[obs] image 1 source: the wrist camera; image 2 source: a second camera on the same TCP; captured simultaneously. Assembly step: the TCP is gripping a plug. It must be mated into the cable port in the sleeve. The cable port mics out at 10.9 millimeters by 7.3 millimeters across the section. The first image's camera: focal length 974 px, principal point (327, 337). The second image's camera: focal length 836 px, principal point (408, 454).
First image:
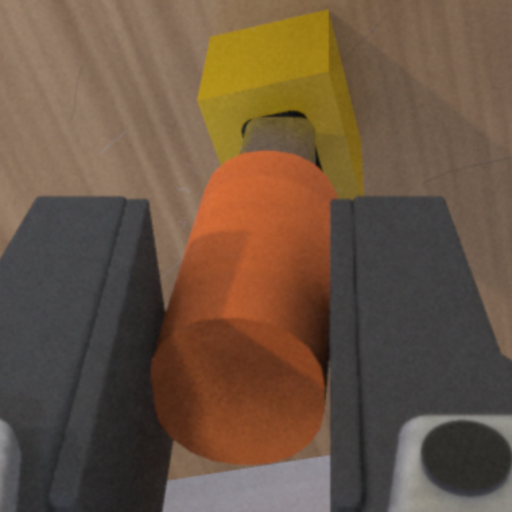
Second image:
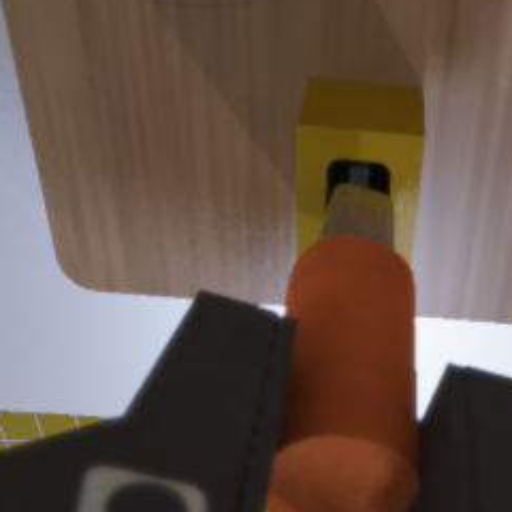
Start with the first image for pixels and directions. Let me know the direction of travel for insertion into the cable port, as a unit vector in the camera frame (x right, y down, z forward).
[0.00, -0.67, 0.74]
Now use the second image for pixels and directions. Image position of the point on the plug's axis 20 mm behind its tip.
(347, 347)
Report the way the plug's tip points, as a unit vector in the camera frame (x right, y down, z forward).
[-0.01, -0.76, 0.65]
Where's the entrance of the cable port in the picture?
(357, 206)
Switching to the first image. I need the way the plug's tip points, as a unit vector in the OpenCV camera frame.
[0.05, -0.59, 0.81]
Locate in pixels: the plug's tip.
(281, 164)
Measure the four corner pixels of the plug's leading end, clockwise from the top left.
(245, 115), (315, 117), (315, 210), (250, 208)
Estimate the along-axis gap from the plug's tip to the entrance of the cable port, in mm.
3.0
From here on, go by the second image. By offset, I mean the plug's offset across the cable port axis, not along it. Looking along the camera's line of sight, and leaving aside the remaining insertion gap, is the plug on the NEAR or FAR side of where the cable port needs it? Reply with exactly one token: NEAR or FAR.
FAR
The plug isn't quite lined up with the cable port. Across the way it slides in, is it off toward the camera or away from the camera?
away
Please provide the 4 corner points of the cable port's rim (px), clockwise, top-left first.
(326, 157), (392, 163), (385, 251), (324, 245)
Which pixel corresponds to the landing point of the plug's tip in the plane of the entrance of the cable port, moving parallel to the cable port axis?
(355, 215)
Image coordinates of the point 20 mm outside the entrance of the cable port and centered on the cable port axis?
(348, 300)
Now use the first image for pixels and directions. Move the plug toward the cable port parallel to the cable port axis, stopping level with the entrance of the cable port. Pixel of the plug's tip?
(282, 149)
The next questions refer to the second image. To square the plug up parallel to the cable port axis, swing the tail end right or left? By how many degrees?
1° left
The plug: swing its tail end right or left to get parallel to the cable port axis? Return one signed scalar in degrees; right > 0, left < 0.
-1
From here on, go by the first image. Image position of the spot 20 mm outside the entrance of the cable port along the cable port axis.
(277, 274)
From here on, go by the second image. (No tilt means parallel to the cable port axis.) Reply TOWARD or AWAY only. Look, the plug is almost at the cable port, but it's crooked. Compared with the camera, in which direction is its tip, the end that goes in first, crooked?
TOWARD
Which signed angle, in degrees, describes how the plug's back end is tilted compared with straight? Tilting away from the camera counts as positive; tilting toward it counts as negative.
+6°
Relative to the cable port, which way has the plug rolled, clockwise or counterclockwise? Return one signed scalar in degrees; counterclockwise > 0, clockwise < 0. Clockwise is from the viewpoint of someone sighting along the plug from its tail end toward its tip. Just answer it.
-13
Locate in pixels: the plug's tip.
(354, 228)
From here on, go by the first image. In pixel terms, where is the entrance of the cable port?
(284, 158)
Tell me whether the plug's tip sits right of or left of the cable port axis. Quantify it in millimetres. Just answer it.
0.2 mm left
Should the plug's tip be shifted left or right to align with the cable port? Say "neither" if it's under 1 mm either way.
neither
